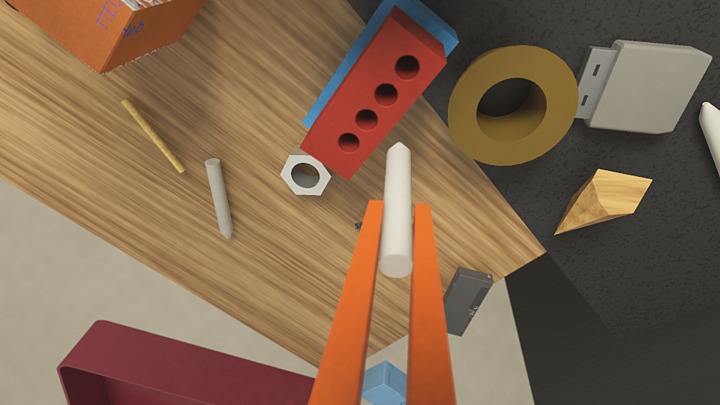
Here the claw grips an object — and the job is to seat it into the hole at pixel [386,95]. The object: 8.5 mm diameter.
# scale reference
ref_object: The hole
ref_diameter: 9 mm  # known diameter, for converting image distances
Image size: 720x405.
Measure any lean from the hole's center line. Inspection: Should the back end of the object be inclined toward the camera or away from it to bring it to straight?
The back end should be inclined 4° toward the camera.
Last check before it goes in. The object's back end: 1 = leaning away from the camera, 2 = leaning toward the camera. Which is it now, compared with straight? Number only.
1
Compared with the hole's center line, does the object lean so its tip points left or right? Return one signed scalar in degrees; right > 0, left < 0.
-3
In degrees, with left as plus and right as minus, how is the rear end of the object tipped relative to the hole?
-3°
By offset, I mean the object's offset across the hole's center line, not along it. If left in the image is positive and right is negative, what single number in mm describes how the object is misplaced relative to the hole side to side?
-7.7 mm
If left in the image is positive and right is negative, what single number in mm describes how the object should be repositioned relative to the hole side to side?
+7.7 mm
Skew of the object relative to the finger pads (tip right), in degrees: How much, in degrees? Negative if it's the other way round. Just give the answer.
-2
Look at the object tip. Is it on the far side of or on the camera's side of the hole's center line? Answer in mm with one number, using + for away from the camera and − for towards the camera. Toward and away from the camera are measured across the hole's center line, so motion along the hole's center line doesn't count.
11.0
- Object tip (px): (399, 144)
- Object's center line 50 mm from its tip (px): (396, 239)
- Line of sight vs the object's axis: 30 deg
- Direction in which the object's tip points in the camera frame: [0.09, -0.62, 0.78]
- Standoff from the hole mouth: 17.9 mm
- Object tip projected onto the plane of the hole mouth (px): (401, 124)
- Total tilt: 4 deg
